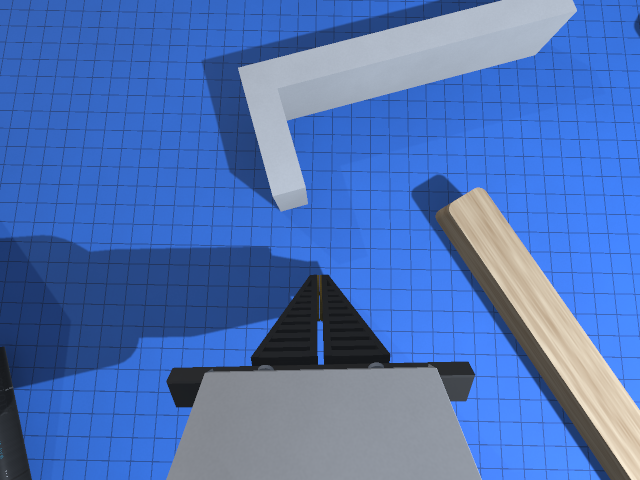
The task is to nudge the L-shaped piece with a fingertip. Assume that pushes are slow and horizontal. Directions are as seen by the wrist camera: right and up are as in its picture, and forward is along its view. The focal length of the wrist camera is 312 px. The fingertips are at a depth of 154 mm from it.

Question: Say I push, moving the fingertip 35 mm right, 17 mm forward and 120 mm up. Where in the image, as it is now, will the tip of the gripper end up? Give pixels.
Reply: [383, 55]

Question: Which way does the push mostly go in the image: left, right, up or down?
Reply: up

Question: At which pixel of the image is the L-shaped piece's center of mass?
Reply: [374, 81]

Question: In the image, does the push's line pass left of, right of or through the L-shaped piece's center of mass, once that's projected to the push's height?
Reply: Through it

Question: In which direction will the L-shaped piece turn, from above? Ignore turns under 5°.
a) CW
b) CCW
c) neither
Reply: c

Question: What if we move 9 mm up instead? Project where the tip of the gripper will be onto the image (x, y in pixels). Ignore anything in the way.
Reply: [318, 260]

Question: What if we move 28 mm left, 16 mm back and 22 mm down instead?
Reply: [255, 332]

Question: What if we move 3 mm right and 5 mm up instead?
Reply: [324, 267]

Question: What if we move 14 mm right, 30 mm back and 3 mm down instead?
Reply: [354, 294]
